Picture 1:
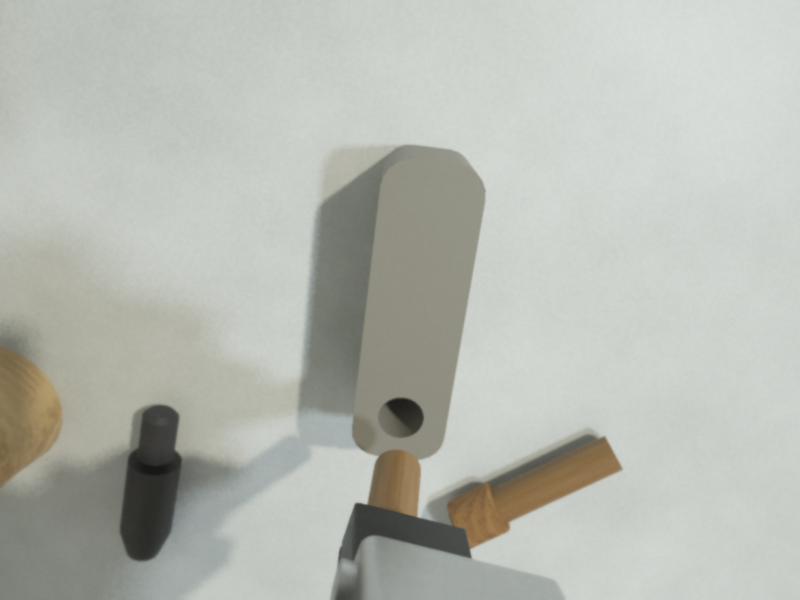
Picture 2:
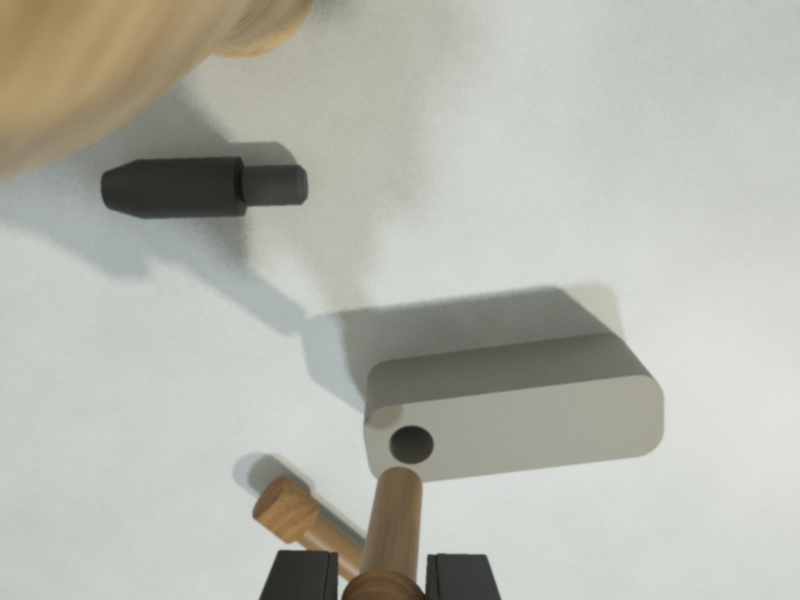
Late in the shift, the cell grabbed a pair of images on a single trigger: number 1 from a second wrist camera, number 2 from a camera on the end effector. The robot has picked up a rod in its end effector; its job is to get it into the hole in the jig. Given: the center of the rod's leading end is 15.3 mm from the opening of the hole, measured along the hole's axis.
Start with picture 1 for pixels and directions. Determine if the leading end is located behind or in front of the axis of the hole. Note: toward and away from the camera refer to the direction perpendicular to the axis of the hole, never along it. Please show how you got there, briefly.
Picture 1: leading end at (397, 469), hole at (400, 417)
Picture 2: leading end at (399, 487), hole at (411, 445)
Let g be the gap along the axis, d the offset away from picture 1's camera, and s the offset to the right in picture 1
s ≈ -0.8 mm
In picture 1 it looks 9.8 mm out along the axis: 0.5 g + 0.87 d = 9.8
In picture 2 it looks -2.6 mm across the axis (right is positive): -0.97 d + 0.23 s = -2.6
Solving: g = 15.3 mm, d = 2.5 mm
So: Behind
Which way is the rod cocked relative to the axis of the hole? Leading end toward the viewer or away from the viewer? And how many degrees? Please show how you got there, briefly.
If it were straight, the rod would be seen about 34° from end-on
It's seen about 38° from end-on
Its back end leans 38 - 34 = 4° away from the viewer, so its leading end points toward the viewer
So: Toward, 4°
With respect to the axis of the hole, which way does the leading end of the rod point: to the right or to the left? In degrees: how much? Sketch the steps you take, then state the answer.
Leading end at (397, 469)
10 mm back along its center line: (392, 504)
If it were straight, that would be at (397, 501)
The difference has a component of 4.7 px to the left
At about 5.57 px/mm, that's 4.7 / 5.57 = 0.8 mm
Its back end leans asin(0.8 / 10) = 5° that way, so its leading end points to the right
So: Right, 5°
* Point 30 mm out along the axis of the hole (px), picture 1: (401, 506)
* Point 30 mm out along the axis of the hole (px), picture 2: (415, 538)
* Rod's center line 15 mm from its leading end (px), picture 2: (393, 534)
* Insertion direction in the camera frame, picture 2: [0.00, -0.34, 0.94]
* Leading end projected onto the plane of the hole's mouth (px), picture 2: (399, 444)
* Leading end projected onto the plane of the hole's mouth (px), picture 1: (397, 428)
